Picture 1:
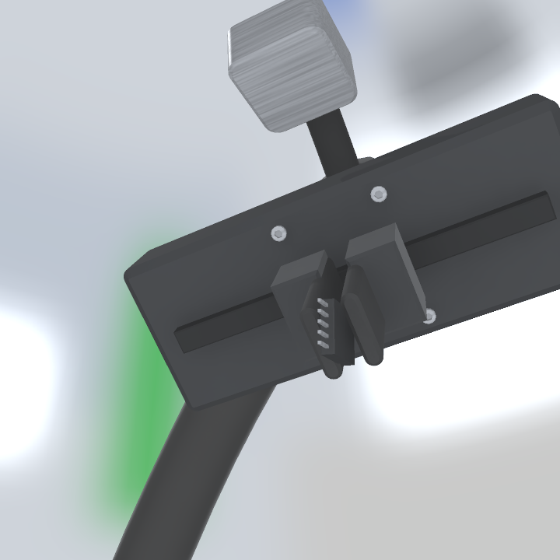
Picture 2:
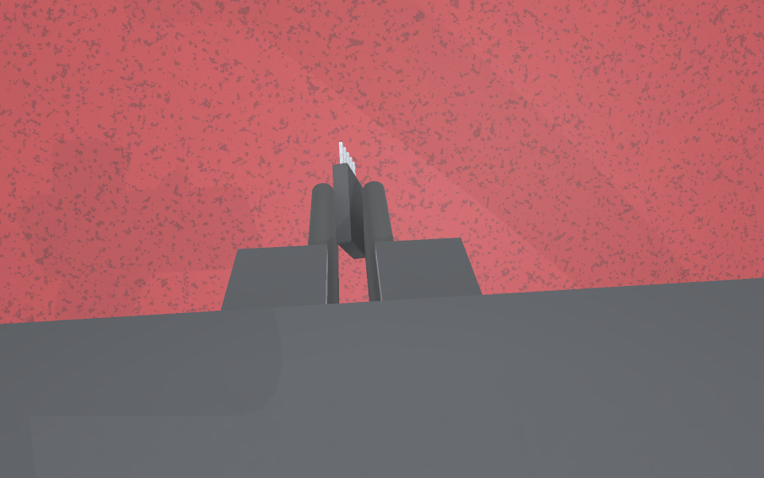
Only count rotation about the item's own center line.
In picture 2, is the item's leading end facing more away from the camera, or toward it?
away

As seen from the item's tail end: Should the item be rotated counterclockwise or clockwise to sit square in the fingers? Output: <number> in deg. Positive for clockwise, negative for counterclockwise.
15

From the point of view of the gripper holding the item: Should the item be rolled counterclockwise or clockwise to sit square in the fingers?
clockwise

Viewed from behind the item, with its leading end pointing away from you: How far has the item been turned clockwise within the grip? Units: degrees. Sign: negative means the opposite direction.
-15
